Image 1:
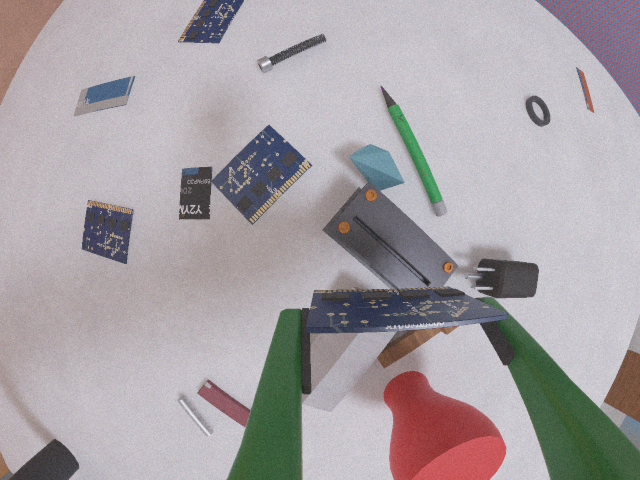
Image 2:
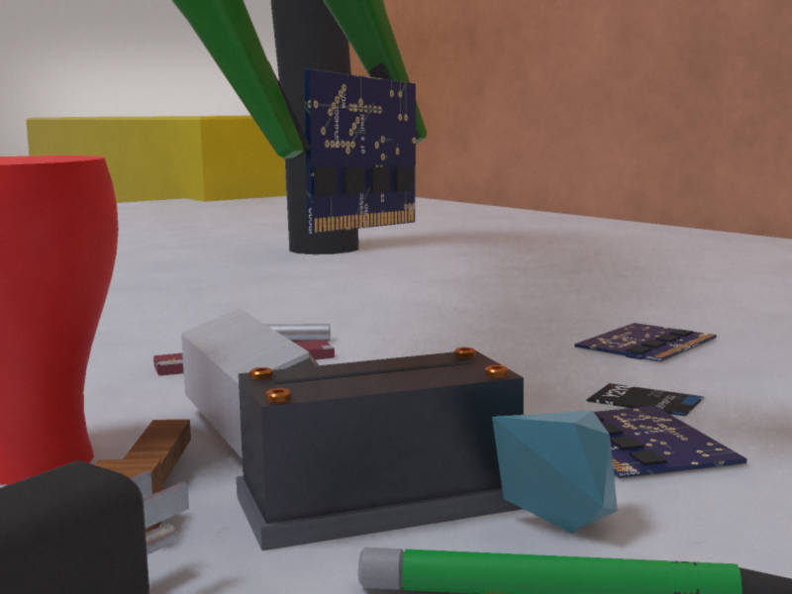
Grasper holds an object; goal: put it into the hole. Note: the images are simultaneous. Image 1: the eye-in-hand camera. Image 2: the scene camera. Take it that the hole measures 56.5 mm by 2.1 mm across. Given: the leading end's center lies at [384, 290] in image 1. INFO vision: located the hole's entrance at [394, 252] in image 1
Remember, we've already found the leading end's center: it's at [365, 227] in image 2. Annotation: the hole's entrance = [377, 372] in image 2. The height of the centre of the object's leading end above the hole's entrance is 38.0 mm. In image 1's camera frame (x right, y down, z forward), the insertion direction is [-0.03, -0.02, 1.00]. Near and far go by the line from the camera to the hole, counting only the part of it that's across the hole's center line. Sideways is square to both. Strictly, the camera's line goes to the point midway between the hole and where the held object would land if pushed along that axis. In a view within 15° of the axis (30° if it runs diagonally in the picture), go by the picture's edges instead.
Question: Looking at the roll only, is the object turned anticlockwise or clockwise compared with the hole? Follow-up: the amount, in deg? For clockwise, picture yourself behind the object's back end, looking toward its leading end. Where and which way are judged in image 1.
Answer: Anticlockwise, 41°

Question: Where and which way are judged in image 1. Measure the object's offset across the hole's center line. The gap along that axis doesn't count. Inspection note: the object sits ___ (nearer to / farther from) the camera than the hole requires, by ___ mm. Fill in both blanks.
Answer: Nearer to, 9.1 mm

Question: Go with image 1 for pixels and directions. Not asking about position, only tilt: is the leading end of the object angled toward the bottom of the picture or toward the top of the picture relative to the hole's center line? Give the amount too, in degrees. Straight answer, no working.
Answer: Up, 2°

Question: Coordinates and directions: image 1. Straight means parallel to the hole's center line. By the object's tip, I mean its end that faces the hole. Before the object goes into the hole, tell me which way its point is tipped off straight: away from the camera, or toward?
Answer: Away

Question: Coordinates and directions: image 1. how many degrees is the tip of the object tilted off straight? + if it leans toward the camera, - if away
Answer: -2°
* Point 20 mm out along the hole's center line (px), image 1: [406, 254]
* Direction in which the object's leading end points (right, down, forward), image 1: [0.02, -0.03, 1.00]
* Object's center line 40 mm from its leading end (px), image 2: [365, 87]
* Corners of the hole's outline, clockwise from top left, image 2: [278, 381], [468, 361], [471, 363], [279, 383]
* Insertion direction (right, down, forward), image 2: [0.02, 0.98, 0.19]
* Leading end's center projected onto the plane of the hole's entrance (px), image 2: [368, 354]
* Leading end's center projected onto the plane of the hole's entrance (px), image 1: [366, 276]
